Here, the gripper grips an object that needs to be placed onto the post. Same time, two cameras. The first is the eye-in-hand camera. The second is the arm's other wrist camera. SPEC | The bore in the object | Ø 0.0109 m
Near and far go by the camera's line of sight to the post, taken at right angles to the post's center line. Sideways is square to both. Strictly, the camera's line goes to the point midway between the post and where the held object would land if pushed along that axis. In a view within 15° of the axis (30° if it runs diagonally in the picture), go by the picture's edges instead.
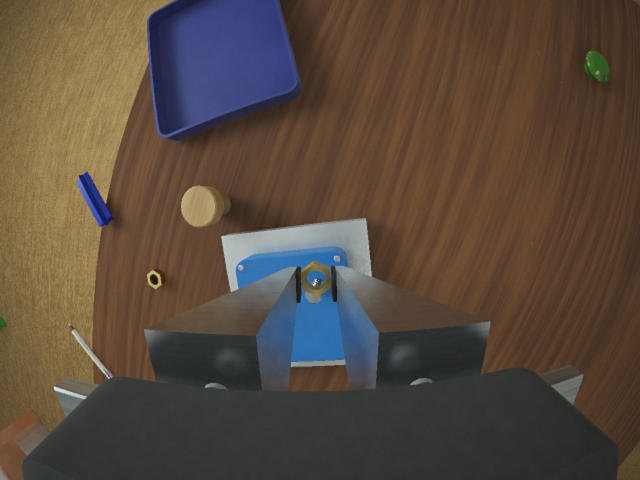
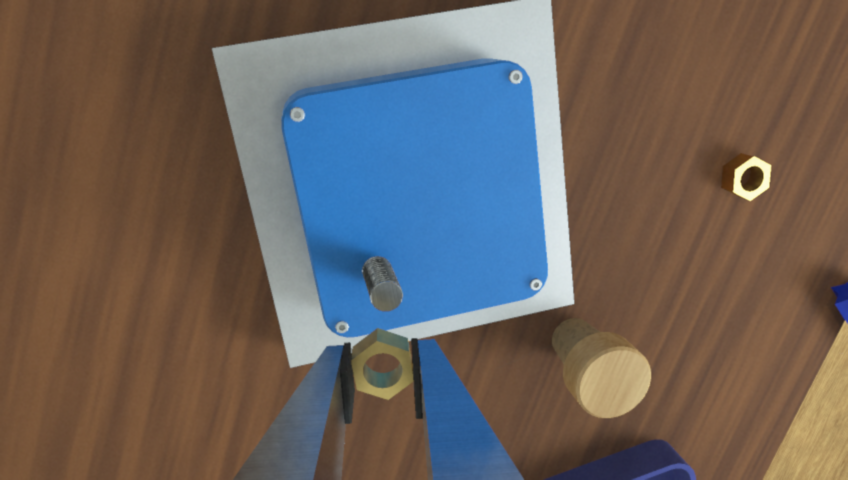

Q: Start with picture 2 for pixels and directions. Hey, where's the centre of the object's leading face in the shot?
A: [382, 356]

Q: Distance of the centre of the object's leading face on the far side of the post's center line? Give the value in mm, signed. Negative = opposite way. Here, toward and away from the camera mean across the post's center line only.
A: +14

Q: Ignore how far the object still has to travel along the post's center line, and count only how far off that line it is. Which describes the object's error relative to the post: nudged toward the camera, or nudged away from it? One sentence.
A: It's nudged away from the camera.

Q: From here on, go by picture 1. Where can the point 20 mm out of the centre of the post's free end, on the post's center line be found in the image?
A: [307, 307]

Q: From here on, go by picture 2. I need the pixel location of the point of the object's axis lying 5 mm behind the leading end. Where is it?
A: [382, 364]

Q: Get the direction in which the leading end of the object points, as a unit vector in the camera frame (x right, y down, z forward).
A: [-0.05, -0.31, 0.95]

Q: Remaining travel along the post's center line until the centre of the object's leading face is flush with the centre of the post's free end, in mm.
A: 8 mm

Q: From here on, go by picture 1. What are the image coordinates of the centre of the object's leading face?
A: [316, 276]

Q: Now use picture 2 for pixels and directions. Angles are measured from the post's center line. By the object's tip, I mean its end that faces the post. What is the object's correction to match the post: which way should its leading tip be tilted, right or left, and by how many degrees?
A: Left, 8 degrees

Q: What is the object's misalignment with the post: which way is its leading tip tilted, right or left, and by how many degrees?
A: Right, 8 degrees

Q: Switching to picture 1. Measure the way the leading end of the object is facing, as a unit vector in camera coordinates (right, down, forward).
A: [-0.02, -0.14, 0.99]

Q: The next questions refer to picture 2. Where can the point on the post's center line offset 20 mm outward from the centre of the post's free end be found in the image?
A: [397, 325]

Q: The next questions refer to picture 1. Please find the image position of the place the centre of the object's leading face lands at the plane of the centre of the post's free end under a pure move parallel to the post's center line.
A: [317, 272]

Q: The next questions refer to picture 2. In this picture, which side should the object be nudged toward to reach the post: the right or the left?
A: It should be nudged toward the right.

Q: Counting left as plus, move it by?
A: -6 mm

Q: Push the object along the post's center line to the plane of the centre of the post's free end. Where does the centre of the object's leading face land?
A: [379, 343]

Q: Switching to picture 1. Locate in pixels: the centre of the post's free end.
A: [313, 296]

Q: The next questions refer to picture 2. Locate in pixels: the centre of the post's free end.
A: [386, 296]

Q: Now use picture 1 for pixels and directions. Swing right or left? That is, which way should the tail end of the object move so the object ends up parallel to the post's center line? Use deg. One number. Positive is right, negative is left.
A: -7

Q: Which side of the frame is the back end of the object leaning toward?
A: Right
